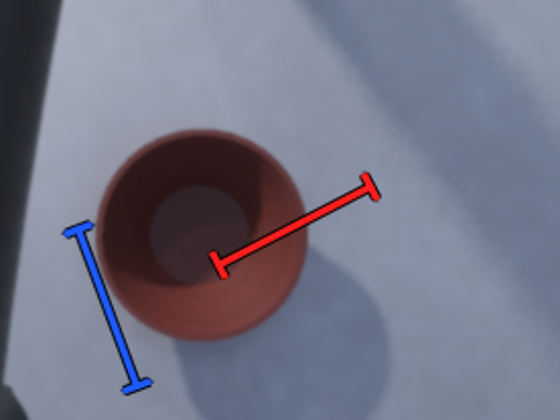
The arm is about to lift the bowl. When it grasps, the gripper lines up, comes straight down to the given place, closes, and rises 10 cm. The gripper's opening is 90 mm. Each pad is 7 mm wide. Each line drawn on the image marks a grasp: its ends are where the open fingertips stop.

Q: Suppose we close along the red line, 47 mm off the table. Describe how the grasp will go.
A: The fingers miss it, and close on air.
